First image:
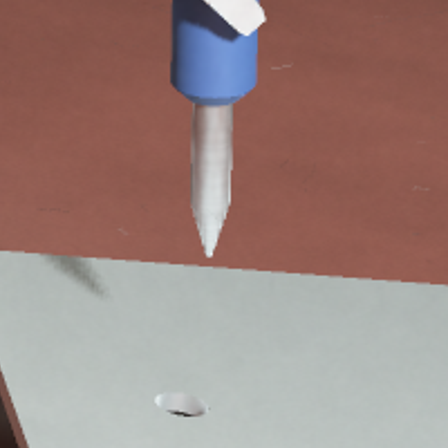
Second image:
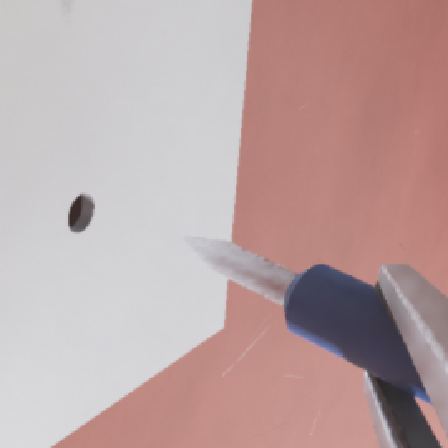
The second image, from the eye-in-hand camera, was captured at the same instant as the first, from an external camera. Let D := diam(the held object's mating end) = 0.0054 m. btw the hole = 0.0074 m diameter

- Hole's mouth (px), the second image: (81, 213)

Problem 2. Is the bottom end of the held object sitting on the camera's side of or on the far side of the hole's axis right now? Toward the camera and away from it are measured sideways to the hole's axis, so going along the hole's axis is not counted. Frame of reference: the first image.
Far side

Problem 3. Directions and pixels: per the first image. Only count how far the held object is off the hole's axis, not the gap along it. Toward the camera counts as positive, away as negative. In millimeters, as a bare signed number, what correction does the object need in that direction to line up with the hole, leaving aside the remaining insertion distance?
1.3
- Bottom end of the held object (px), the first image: (208, 255)
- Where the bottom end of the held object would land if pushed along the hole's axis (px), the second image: (82, 205)
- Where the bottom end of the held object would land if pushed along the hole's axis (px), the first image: (182, 400)
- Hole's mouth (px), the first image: (182, 404)
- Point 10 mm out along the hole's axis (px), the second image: (126, 227)
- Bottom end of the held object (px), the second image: (183, 238)

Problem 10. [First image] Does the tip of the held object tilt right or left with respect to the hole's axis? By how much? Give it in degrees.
Right, 8°

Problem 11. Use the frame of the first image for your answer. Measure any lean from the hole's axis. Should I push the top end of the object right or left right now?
Right
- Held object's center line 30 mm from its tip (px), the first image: (214, 47)
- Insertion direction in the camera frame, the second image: [-0.78, -0.25, 0.57]
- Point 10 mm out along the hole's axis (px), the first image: (194, 337)
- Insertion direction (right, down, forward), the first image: [-0.16, 0.93, 0.32]

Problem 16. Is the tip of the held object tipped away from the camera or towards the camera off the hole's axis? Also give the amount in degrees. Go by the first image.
Away, 5°

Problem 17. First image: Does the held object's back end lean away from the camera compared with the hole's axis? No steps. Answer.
No
